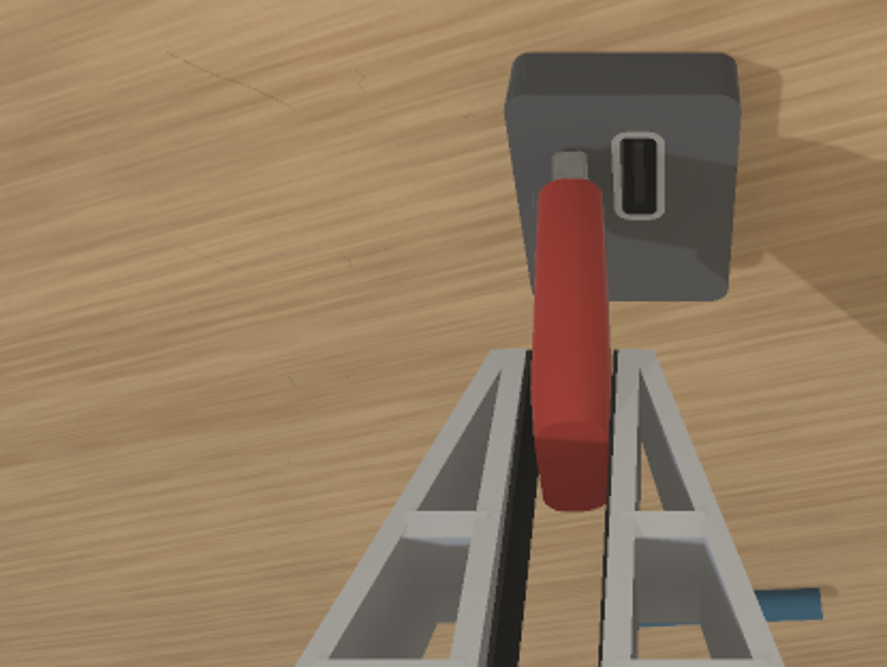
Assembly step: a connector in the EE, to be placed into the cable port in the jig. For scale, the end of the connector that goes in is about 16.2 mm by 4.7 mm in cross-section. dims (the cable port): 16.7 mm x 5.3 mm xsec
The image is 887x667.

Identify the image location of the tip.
(573, 192)

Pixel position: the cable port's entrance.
(638, 177)

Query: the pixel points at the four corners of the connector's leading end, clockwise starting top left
(552, 151), (586, 149), (592, 230), (560, 233)

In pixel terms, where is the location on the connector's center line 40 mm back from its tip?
(574, 448)

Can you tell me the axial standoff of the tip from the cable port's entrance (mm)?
1.6 mm

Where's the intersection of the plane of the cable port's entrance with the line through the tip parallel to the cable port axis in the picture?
(573, 184)

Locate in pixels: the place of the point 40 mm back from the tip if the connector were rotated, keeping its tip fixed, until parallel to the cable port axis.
(545, 467)

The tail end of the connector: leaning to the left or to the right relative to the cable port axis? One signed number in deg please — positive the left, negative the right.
-4

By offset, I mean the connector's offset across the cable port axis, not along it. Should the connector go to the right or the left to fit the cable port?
It should go to the right.

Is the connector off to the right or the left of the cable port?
It's off to the left.

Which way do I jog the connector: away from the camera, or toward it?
toward

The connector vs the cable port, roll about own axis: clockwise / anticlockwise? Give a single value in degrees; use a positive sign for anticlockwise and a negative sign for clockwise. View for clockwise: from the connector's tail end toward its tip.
0

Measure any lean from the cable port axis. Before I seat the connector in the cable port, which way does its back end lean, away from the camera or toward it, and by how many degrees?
Toward the camera, by 6 degrees.

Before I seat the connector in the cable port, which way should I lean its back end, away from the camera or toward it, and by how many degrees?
Away from the camera, by 6 degrees.
